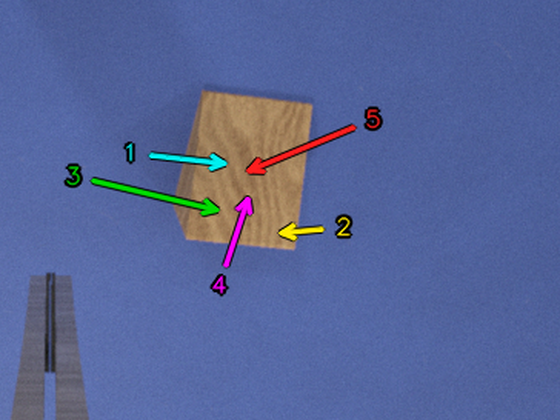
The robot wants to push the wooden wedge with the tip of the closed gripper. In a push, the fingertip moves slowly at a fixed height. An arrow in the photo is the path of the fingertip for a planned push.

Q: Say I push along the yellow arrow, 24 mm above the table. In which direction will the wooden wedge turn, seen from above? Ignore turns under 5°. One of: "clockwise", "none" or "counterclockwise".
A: clockwise

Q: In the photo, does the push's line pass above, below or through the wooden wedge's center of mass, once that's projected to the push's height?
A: Below it

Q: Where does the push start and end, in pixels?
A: From [321, 229] to [281, 233]
